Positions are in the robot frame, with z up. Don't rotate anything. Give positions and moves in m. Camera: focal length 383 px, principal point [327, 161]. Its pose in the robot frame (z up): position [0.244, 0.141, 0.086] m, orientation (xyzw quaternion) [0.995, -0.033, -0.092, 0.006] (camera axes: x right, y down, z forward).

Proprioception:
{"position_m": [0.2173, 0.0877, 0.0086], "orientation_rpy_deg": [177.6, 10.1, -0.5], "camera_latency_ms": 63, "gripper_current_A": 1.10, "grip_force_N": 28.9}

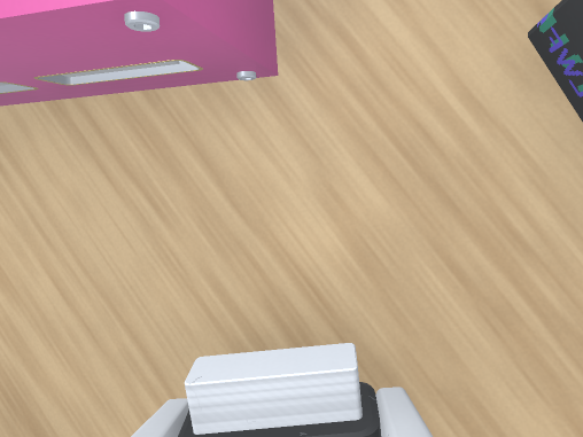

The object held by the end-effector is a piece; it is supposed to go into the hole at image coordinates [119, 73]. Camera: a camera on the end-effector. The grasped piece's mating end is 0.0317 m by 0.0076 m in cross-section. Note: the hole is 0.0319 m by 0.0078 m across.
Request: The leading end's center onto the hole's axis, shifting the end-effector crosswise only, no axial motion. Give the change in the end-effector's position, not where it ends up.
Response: [-0.0284, 0.0000, -0.0001]
